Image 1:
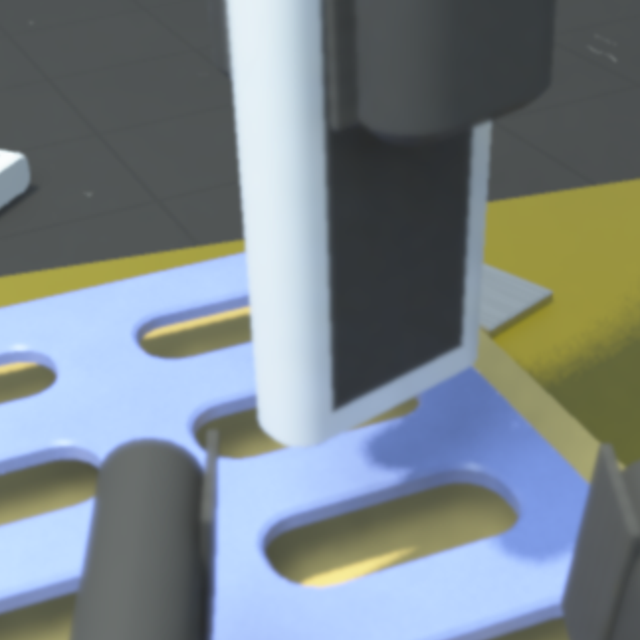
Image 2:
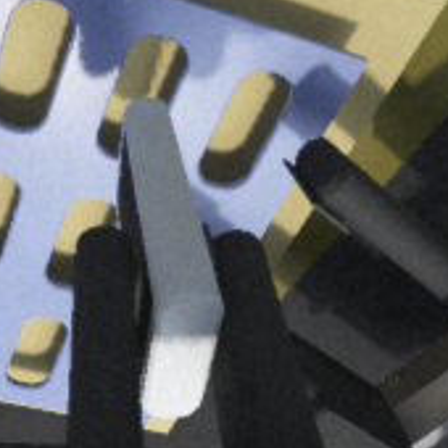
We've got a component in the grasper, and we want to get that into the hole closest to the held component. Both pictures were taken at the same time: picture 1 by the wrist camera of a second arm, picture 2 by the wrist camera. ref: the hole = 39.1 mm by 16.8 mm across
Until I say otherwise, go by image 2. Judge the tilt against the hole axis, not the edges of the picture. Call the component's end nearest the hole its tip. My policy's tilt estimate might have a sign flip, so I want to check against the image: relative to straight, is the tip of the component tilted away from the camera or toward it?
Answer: The tip is tilted toward the camera.
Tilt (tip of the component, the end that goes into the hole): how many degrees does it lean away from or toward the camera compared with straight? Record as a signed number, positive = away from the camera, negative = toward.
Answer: -2°
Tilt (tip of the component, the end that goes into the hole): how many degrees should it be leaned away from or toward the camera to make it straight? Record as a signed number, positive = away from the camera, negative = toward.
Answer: 2°
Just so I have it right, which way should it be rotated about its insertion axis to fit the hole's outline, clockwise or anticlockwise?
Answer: Clockwise
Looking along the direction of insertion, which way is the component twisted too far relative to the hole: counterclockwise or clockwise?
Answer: counterclockwise
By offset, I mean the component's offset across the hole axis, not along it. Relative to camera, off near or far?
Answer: Far
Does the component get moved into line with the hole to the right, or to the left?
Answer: right
